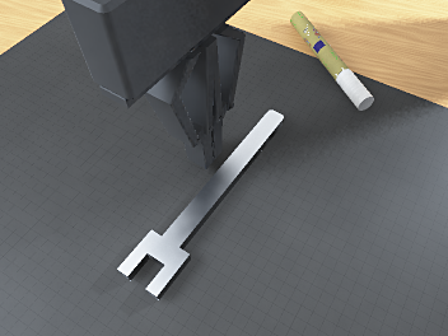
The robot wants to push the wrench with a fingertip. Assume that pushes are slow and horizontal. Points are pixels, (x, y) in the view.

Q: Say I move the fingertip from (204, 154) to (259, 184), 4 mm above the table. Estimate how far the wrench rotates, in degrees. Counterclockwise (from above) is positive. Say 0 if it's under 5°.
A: -27
